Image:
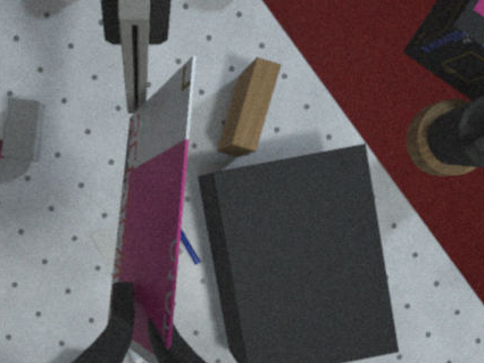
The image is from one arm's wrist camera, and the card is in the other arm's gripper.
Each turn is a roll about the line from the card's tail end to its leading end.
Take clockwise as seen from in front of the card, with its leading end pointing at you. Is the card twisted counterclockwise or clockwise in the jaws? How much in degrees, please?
Counterclockwise, 15 deg
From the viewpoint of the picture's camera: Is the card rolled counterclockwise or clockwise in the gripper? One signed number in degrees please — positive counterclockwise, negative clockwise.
-15
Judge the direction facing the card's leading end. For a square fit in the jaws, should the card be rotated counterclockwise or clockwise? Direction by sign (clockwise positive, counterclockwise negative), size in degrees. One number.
+15
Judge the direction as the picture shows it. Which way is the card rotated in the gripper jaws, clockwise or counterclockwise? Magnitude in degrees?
Clockwise, 15 deg
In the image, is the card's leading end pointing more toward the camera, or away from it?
Away
